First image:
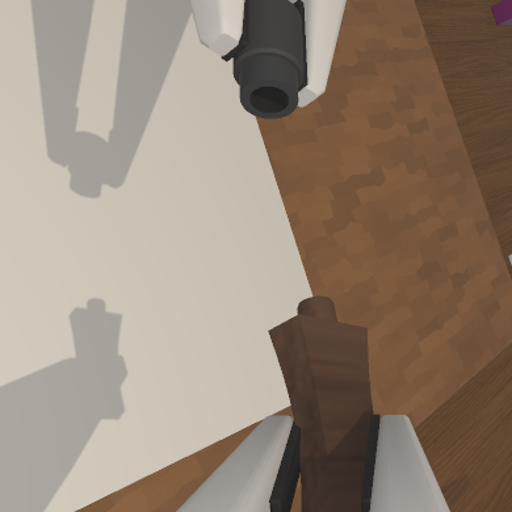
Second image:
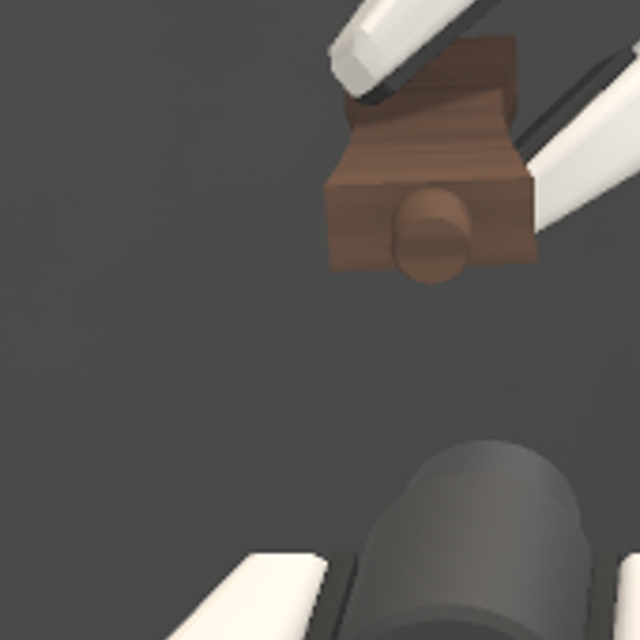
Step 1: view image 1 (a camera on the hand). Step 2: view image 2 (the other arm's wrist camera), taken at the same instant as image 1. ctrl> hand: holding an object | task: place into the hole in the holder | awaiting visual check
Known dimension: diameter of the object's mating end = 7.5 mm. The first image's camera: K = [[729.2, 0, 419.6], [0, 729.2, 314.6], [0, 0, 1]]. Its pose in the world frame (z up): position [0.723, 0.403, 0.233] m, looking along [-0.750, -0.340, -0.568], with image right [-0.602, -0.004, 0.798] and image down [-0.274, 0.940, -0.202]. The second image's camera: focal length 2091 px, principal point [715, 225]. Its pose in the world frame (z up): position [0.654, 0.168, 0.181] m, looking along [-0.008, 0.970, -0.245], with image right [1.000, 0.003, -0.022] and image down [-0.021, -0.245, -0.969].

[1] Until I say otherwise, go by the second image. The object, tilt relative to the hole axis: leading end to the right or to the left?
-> right
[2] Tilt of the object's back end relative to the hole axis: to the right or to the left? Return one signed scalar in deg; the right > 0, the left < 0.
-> -8
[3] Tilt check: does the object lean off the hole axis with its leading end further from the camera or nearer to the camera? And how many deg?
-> 0 degrees
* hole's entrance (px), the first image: [269, 100]
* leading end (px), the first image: [314, 302]
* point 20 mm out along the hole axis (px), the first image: [270, 175]
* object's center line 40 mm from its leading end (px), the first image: [350, 502]
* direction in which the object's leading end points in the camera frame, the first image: [-0.21, -0.92, 0.34]
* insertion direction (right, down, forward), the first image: [-0.10, -0.91, 0.41]
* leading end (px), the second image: [431, 250]
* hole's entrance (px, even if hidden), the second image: [490, 520]
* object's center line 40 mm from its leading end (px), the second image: [430, 96]
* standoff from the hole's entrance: 46.6 mm
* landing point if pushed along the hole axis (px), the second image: [347, 505]
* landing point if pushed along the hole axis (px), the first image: [306, 118]
